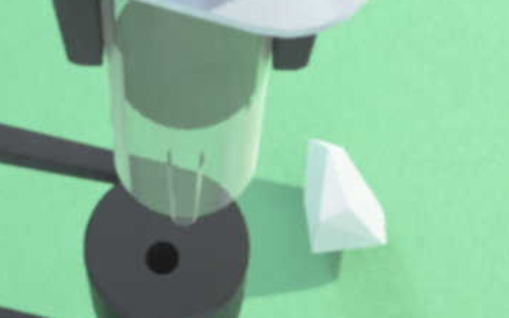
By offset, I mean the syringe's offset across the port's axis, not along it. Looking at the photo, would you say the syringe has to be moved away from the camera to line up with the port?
No
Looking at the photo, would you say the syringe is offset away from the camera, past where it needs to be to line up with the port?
Yes
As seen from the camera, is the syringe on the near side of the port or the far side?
far
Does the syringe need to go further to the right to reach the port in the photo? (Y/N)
N
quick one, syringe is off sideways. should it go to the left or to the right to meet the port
to the left
